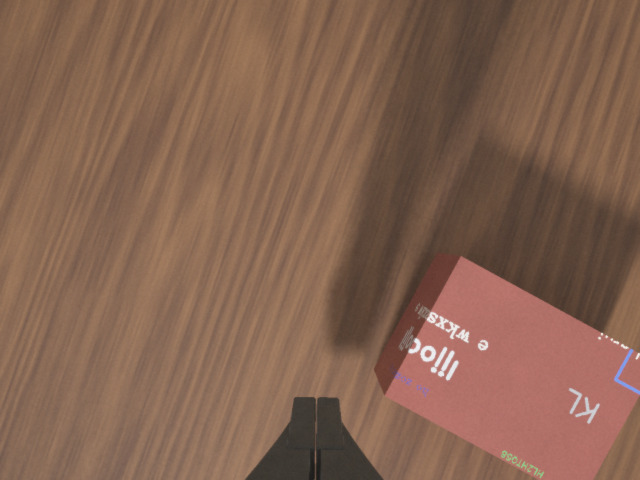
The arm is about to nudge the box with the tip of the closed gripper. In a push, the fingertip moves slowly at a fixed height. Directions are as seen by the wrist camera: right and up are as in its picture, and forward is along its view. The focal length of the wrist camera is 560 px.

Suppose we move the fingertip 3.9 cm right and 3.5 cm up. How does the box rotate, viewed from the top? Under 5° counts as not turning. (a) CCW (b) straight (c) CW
c
